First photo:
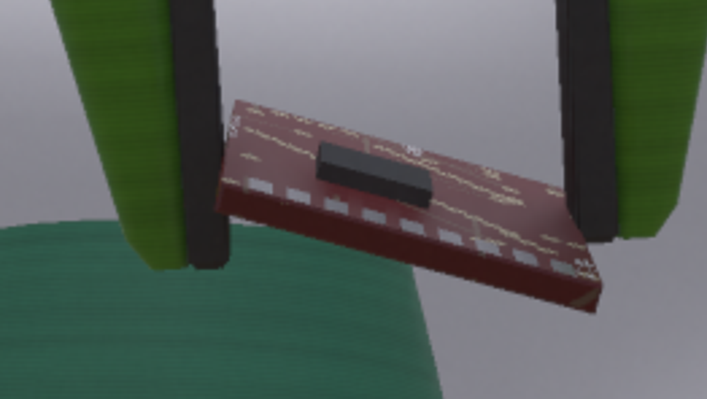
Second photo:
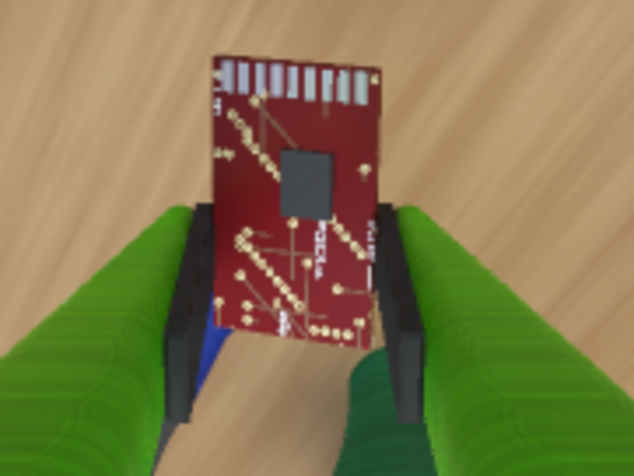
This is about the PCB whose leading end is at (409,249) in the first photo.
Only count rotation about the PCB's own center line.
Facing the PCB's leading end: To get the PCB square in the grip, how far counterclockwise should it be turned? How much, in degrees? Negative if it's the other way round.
+19.1

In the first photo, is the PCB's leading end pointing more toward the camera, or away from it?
Toward
